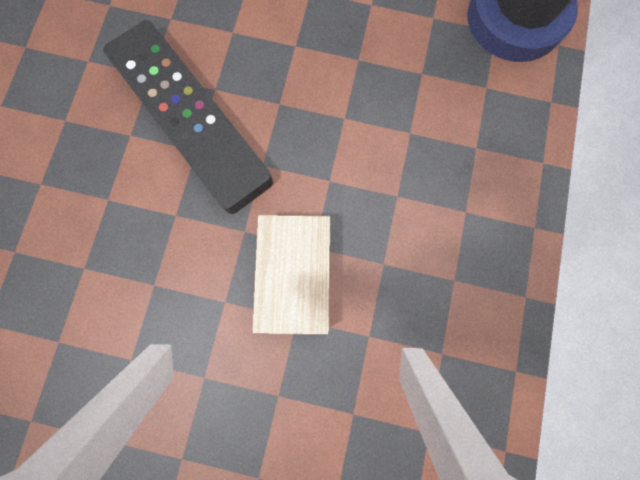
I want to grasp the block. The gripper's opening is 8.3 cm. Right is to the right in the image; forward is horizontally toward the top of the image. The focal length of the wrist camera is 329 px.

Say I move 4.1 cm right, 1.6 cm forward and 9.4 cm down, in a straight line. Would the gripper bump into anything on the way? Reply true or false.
false
